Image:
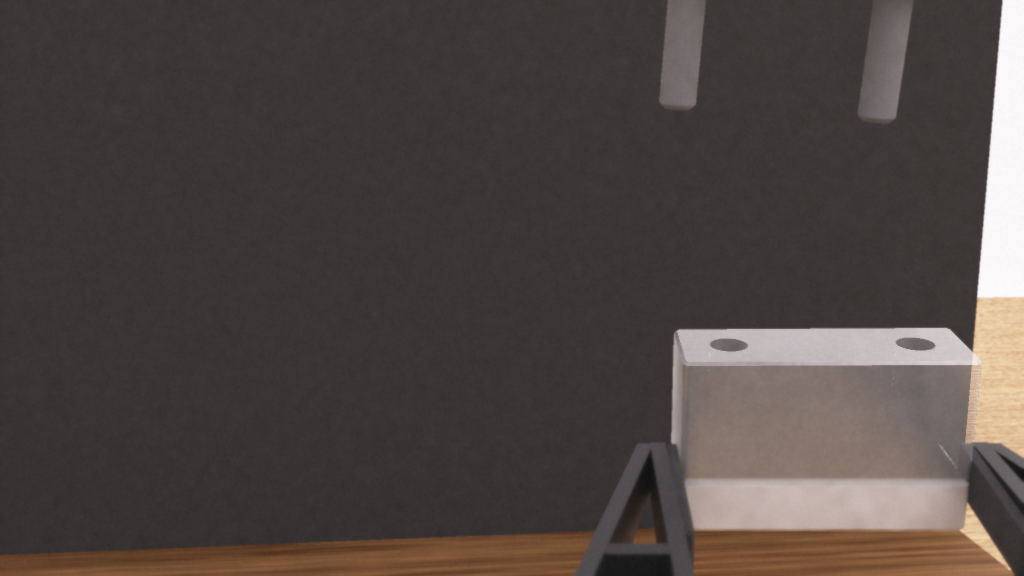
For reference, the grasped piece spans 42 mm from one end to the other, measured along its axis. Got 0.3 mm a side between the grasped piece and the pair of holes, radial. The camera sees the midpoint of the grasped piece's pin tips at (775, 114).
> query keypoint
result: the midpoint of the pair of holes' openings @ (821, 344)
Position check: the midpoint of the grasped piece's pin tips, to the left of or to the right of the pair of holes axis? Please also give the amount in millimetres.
left, 7.2 mm

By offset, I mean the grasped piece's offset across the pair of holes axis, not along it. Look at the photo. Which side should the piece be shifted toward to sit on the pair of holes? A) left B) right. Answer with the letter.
B

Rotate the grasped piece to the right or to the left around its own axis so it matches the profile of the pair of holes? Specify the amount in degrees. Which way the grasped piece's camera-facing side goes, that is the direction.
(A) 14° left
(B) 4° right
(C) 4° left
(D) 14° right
B

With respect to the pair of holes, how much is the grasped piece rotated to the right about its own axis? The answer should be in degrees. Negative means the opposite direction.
-4

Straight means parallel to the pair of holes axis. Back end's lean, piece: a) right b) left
a

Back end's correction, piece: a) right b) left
b

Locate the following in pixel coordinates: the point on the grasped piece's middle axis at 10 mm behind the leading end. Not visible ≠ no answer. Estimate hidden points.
(785, 31)

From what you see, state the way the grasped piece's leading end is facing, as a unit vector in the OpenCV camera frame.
[-0.05, 0.95, 0.30]

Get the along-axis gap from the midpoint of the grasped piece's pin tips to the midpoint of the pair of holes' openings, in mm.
30.0 mm

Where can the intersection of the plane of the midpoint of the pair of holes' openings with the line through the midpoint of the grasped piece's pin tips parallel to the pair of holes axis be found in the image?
(764, 344)

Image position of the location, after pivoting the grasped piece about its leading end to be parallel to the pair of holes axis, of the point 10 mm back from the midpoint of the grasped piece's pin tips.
(779, 31)

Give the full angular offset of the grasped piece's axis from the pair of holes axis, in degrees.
4°
